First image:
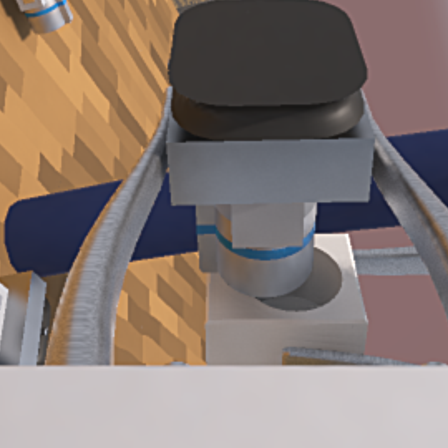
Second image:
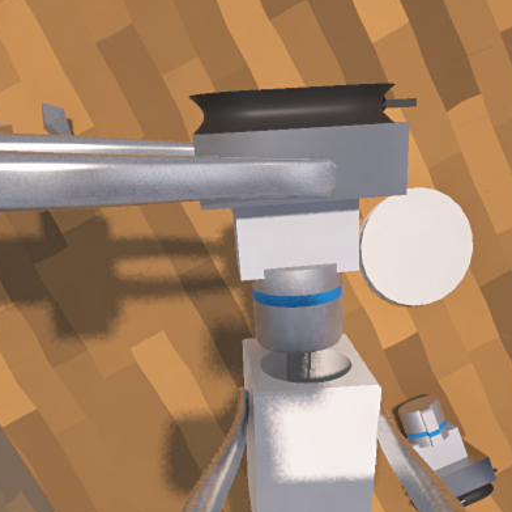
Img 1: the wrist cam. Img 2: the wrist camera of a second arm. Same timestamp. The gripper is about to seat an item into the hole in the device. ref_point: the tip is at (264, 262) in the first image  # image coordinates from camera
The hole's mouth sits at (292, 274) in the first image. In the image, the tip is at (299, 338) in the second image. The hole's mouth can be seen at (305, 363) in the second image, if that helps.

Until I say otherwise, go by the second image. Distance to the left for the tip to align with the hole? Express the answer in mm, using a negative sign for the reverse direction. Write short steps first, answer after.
Tip at (299, 338), hole at (305, 363)
Gap along the axis ≈ 5.7 mm
Pushed straight in, it lands at (299, 353)
Its miss has a component of 6.7 px to the left
Scale that way ≈ 2.86 px/mm
Offset = 6.7 / 2.86 = 2.3 mm
Final answer: -2.3

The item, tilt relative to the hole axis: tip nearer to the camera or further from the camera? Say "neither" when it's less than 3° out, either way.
neither

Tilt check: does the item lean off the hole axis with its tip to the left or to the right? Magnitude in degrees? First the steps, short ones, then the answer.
Tip at (299, 338)
50 mm back along its center line: (292, 188)
If it were straight, that would be at (300, 188)
The difference has a component of 8.0 px to the left
At about 3.19 px/mm, that's 8.0 / 3.19 = 2.5 mm
Its back end leans asin(2.5 / 50) = 3° that way, so its tip points to the right
Final answer: right, 3°

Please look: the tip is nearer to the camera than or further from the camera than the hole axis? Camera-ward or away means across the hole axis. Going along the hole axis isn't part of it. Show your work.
The second image: tip at (299, 338), hole at (305, 363)
The first image: tip at (264, 262), hole at (292, 274)
Let g be the gap along the axis, d the offset away from the second image's camera, and s the offset to the right in the second image
s ≈ -2.3 mm
In the second image it looks 8.8 mm out along the axis: 0.92 g + 0.4 d = 8.8
In the first image it looks -9.0 mm across the axis (right is positive): -1.0 d + 0.05 s = -9.0
Solving: g = 5.7 mm, d = 8.9 mm
Final answer: further

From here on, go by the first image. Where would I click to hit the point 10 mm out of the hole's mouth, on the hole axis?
(293, 250)

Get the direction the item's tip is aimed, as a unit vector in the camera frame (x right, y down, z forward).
[0.02, 0.85, 0.53]

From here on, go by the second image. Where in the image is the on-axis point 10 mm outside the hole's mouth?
(306, 336)

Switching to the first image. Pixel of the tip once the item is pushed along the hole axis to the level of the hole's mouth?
(263, 276)
